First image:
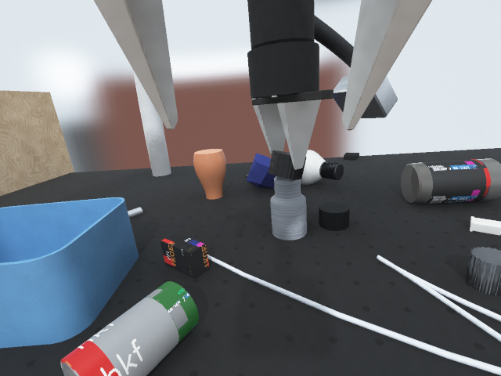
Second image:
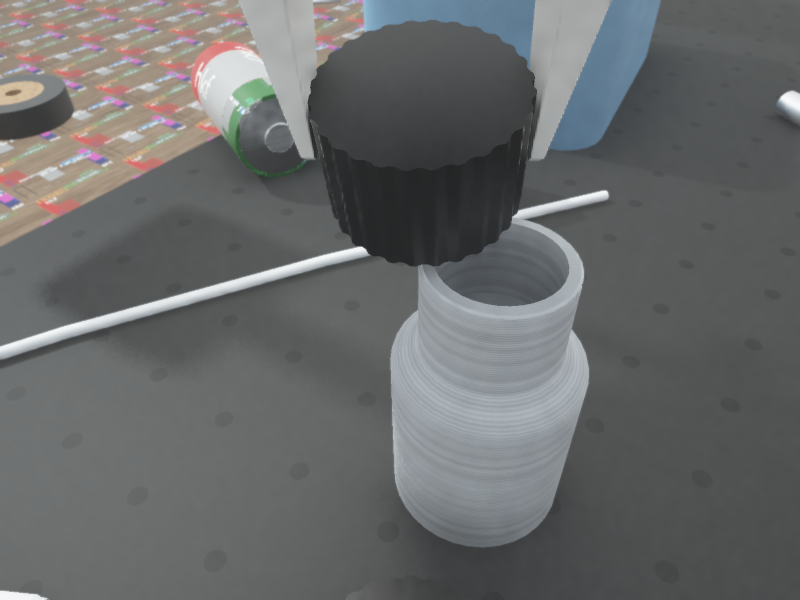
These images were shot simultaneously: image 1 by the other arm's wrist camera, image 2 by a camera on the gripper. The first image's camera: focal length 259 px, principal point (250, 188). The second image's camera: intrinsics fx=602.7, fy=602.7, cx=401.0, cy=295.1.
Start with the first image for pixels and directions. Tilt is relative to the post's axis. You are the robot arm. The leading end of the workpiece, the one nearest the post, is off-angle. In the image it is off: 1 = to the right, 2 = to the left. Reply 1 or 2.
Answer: 2
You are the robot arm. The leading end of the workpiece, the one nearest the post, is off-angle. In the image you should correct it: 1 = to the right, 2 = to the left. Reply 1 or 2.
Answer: 1
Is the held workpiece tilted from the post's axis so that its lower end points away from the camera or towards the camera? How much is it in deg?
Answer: Towards, 6.3 degrees
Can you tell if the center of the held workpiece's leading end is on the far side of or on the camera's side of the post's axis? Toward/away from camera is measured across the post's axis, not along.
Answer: Camera's side
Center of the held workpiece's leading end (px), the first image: (284, 175)
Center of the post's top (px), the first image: (287, 177)
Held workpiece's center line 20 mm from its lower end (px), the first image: (289, 154)
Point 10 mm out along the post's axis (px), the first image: (286, 167)
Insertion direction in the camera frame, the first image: [0.09, 0.95, 0.31]
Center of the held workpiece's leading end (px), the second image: (425, 189)
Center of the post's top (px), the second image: (500, 260)
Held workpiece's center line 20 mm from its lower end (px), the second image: (420, 90)
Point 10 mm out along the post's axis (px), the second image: (507, 208)
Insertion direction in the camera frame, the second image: [0.01, 0.75, 0.67]
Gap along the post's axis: 6.9 mm
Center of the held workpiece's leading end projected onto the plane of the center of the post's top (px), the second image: (424, 223)
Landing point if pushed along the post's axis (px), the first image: (285, 182)
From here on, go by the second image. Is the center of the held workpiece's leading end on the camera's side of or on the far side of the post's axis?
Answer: Far side
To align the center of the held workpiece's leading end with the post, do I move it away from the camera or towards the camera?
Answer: Towards
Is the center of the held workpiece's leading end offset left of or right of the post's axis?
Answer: Left
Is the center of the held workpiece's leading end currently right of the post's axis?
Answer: No
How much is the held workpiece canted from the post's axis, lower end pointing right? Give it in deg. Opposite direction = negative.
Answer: 1.3
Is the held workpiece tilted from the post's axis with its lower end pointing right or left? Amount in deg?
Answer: Right, 1.3 degrees
